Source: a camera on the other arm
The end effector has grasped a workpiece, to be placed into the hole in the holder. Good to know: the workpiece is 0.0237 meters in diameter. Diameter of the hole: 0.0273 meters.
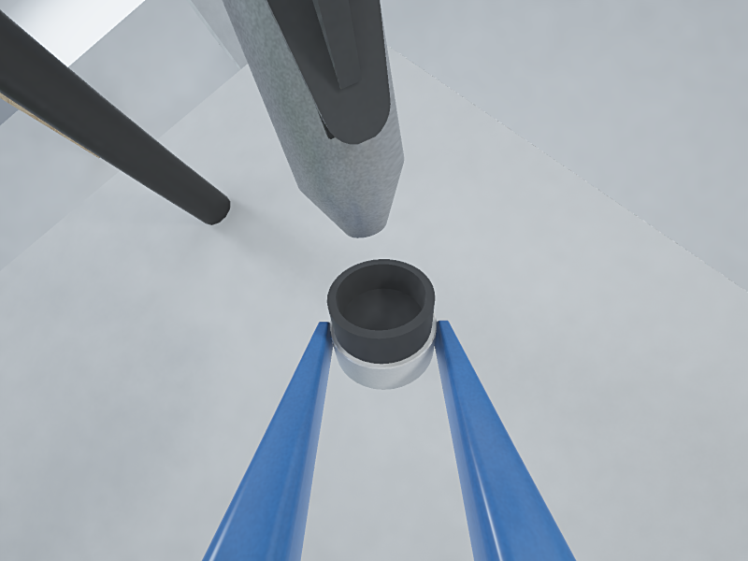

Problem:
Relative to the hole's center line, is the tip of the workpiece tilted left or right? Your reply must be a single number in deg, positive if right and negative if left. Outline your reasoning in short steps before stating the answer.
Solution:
Tip at [365, 225]
10 mm back along its center line: [355, 188]
If it were straight, that would be at [361, 188]
The difference has a component of 6.7 px left
At about 4.44 px/mm, that's 6.7 / 4.44 = 1.5 mm
Its back end leans asin(1.5 / 10) = 9° that way, so its tip points right
Answer: 9

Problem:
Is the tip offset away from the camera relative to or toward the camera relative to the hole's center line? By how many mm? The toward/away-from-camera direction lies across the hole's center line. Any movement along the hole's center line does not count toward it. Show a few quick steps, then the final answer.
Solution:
Tip at [365, 225], hole at [380, 293]
Gap along the axis ≈ 24.3 mm
Pushed straight in, it lands at [372, 293]
Its miss has a component of 1.3 px away from the camera
Scale that way ≈ 2.39 px/mm
Offset = 1.3 / 2.39 = 0.5 mm
Answer: away, 0.5 mm

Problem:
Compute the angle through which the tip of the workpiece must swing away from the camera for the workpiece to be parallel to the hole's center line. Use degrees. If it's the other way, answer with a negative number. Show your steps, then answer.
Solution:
Tip at [365, 225]
10 mm back along its center line: [355, 188]
If it were straight, that would be at [361, 188]
The difference has a component of 1.4 px away from the camera
At about 2.09 px/mm, that's 1.4 / 2.09 = 0.7 mm
Its back end leans asin(0.7 / 10) = 4° that way, so its tip points toward the camera
Answer: 4

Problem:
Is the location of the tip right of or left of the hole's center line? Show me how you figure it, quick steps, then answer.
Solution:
Tip at [365, 225], hole at [380, 293]
Gap along the axis ≈ 24.3 mm
Pushed straight in, it lands at [372, 293]
Its miss has a component of 7.7 px left
Scale that way ≈ 3.3 px/mm
Offset = 7.7 / 3.3 = 2.3 mm
Answer: left
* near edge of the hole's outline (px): [384, 330]
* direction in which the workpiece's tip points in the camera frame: [0.22, 0.74, 0.64]
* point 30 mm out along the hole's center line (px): [373, 205]
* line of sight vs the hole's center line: 43°
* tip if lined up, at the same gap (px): [375, 226]
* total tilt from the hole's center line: 9°
